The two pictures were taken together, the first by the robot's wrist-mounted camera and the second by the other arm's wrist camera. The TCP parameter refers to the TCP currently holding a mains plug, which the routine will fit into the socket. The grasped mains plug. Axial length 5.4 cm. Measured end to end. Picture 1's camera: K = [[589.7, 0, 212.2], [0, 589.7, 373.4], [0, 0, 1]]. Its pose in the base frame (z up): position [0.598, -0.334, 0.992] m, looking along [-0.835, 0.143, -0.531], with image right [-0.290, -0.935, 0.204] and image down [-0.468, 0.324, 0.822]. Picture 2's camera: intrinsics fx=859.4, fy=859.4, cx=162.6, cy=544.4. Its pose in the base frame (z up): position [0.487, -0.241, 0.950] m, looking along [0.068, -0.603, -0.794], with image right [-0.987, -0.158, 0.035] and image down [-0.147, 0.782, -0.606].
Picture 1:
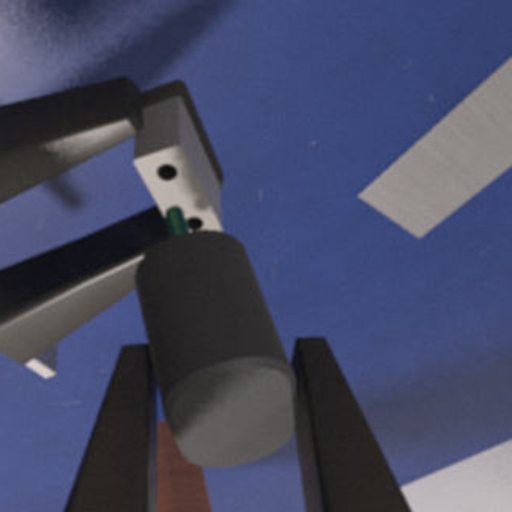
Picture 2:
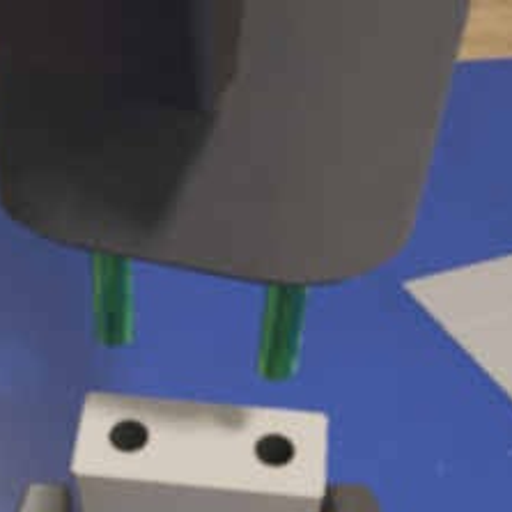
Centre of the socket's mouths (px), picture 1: [181, 199]
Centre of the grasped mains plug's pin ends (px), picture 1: [181, 240]
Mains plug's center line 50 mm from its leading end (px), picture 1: [232, 407]
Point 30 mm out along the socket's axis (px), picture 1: [183, 287]
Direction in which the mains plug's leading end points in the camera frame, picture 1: [-0.23, -0.80, 0.56]
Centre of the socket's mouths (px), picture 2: [201, 443]
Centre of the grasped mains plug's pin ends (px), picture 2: [193, 354]
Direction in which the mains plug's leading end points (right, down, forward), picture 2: [-0.02, 0.64, 0.77]
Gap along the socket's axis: 16.4 mm
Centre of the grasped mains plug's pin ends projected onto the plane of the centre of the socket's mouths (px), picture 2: [189, 439]
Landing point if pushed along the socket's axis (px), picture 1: [180, 194]

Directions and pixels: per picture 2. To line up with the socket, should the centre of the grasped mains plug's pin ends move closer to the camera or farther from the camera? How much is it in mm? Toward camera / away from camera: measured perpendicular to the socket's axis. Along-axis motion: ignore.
Closer, 0.5 mm

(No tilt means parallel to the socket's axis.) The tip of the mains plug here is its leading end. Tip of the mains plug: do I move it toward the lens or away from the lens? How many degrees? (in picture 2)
Away from the lens, 11.5°

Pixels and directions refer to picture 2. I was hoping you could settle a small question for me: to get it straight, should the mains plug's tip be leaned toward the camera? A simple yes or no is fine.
No

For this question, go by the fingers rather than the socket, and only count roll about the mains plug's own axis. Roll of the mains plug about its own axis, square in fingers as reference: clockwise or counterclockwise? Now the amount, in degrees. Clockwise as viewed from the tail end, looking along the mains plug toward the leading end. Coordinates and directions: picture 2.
Counterclockwise, 8.7°

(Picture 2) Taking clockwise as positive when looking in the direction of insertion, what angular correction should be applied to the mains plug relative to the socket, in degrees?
-10.7°
